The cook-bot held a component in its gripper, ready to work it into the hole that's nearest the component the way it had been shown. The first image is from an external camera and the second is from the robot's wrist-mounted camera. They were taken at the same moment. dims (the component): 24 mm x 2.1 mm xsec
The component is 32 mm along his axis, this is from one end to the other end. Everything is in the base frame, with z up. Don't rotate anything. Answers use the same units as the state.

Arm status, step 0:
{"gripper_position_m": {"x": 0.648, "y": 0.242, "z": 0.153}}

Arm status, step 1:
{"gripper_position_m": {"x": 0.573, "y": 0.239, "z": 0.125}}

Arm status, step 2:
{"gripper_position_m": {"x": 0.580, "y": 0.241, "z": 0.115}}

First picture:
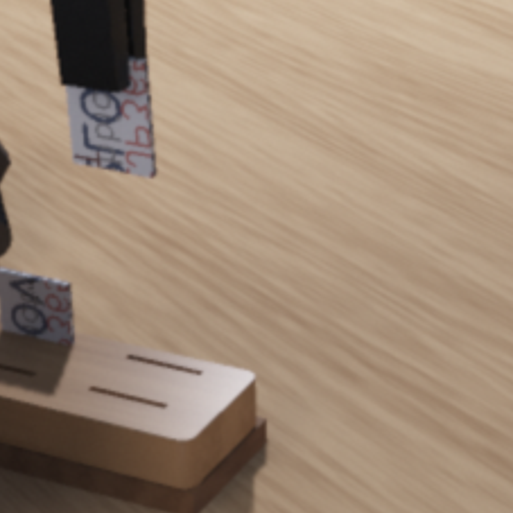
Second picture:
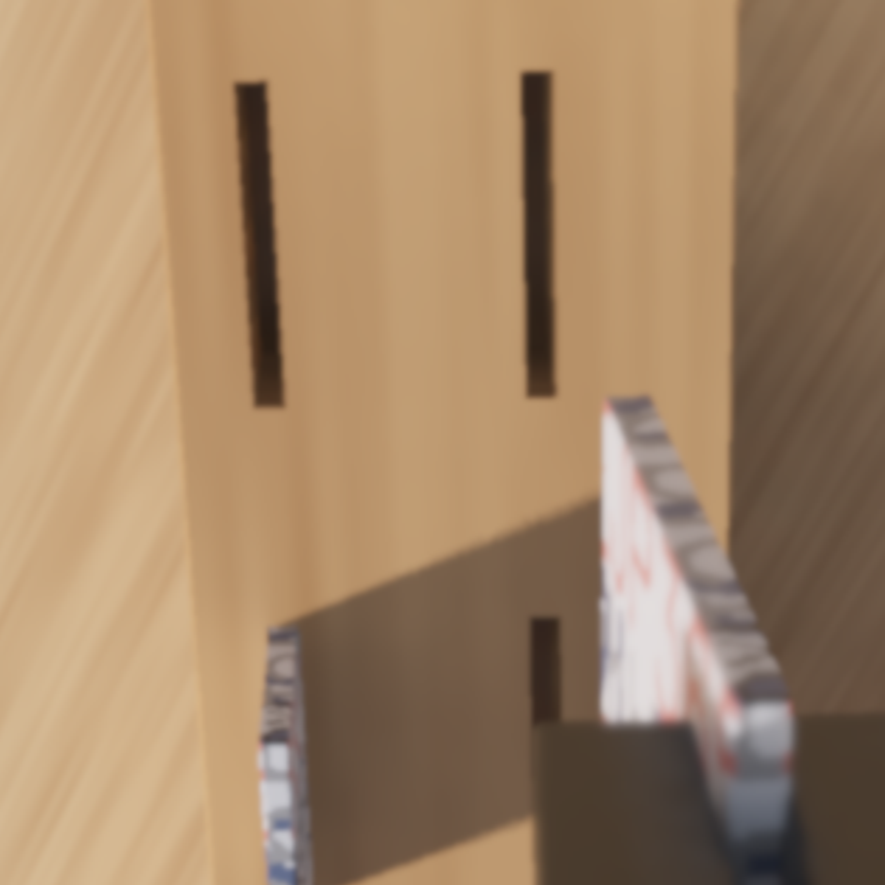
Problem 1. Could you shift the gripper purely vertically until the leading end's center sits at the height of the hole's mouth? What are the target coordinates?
{"x": 0.580, "y": 0.241, "z": 0.048}
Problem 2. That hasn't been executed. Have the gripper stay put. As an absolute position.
{"x": 0.580, "y": 0.241, "z": 0.115}
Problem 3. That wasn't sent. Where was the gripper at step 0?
{"x": 0.648, "y": 0.242, "z": 0.153}
